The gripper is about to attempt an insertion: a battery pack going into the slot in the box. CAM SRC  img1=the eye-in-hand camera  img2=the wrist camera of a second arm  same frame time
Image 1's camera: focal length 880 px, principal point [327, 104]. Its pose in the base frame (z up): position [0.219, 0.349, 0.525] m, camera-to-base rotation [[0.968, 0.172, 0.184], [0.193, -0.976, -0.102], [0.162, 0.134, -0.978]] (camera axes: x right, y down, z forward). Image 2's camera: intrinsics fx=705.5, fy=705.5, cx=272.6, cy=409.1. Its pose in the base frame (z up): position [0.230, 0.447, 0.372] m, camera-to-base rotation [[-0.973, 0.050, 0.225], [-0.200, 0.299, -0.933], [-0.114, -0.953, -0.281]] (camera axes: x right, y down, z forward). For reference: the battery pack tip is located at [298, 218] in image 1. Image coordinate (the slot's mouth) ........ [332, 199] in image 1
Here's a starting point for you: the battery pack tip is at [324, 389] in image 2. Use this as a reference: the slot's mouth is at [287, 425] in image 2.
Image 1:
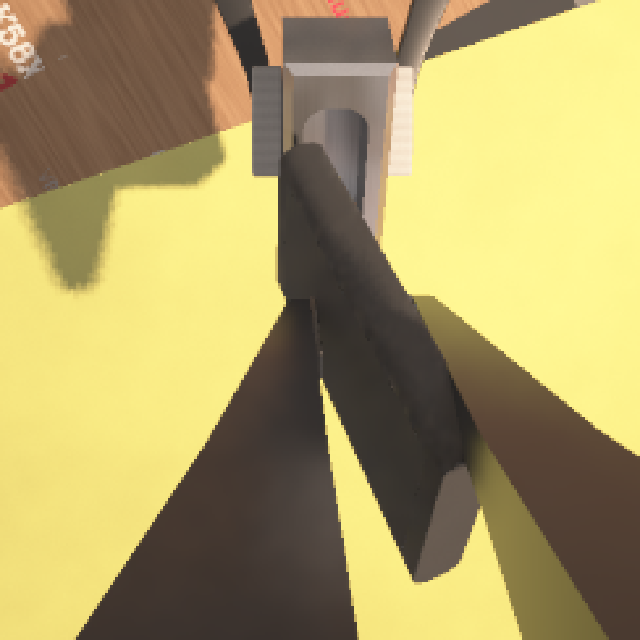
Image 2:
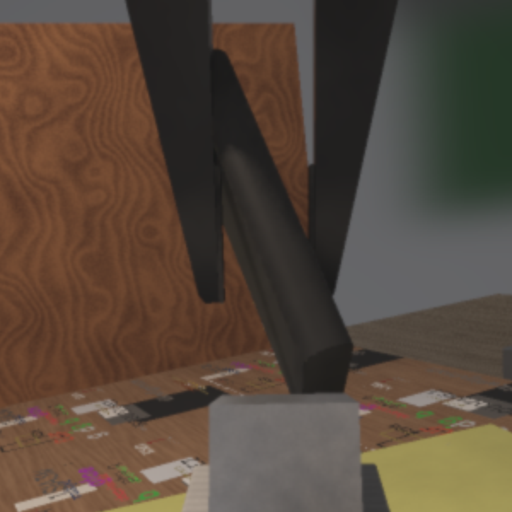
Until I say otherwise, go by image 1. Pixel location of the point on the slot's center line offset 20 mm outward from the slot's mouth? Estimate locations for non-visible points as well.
[338, 259]
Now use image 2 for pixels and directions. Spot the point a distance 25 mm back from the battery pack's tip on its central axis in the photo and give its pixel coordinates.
[284, 291]
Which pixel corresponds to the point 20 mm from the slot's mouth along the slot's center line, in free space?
[285, 335]
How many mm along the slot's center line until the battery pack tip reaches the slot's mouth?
7 mm
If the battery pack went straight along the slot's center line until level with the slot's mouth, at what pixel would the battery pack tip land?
[325, 424]
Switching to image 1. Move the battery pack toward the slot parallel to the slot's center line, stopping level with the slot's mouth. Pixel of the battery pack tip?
[297, 197]
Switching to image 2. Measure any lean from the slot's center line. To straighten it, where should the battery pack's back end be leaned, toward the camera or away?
It should be leaned toward the camera.
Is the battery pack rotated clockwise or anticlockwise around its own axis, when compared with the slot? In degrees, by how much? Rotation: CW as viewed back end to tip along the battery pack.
1° anticlockwise
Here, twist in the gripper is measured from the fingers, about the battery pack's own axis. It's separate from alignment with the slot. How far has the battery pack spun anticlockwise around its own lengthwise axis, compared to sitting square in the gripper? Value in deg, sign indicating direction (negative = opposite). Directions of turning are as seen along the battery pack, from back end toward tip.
-1
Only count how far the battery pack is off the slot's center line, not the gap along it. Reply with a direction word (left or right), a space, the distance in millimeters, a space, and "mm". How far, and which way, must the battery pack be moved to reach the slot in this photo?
left 8 mm
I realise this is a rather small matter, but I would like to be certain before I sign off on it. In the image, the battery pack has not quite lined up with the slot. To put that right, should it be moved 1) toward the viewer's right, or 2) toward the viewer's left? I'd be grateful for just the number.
2
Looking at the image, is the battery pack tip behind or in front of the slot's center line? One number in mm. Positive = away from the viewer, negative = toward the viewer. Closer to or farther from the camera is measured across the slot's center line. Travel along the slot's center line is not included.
-1
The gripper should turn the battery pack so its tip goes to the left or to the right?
So the tip goes to the left.
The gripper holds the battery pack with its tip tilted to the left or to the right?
The tip is tilted to the right.
